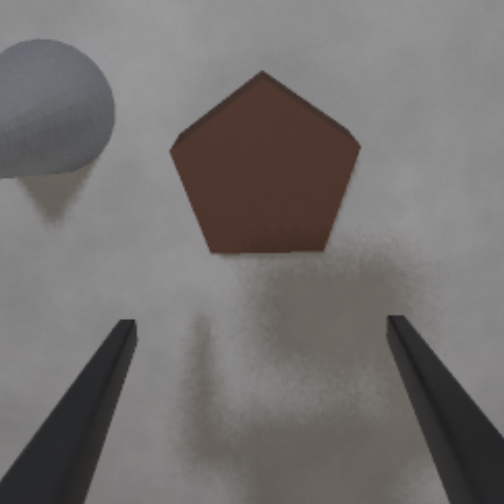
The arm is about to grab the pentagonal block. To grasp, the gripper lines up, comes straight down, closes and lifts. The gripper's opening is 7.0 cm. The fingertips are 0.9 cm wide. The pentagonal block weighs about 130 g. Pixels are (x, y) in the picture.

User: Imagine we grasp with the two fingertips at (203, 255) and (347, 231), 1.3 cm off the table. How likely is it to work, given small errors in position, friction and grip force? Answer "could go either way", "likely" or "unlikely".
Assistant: unlikely
